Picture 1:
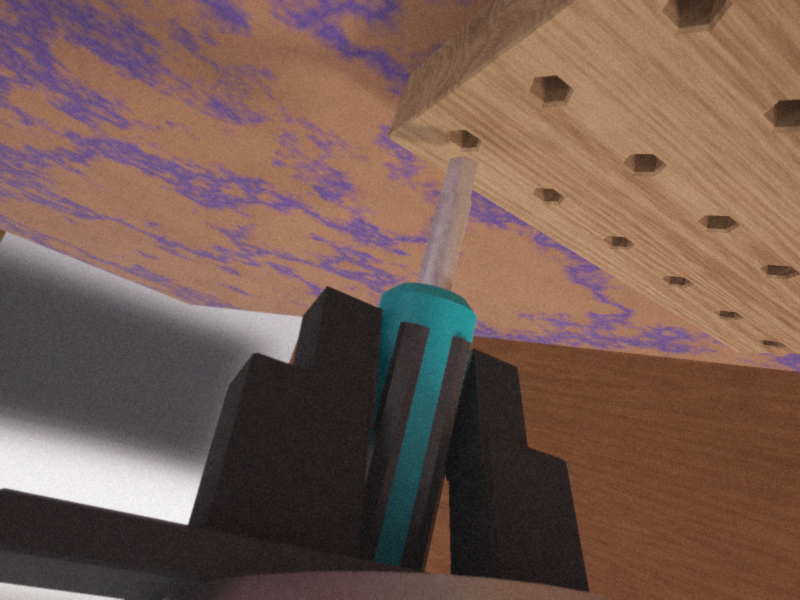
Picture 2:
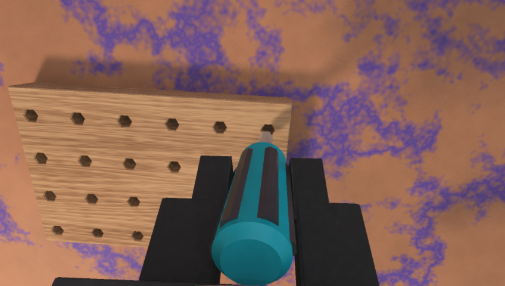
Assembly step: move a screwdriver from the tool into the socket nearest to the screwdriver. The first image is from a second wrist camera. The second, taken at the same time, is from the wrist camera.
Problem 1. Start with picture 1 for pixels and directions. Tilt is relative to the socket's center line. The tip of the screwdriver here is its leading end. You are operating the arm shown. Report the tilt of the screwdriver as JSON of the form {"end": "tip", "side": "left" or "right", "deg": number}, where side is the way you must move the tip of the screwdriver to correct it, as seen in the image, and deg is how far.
{"end": "tip", "side": "right", "deg": 3.5}
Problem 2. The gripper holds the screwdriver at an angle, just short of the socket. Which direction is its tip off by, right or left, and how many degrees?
Left, 3.5 degrees
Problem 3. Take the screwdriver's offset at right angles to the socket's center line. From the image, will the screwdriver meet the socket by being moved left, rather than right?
Yes
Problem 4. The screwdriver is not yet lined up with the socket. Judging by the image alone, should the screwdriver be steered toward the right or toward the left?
Toward the left
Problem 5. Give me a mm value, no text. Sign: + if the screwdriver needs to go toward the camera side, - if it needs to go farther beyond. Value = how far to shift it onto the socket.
-1.2
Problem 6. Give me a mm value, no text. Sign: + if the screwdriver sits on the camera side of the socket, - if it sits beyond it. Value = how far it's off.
1.2
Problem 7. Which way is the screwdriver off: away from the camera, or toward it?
toward
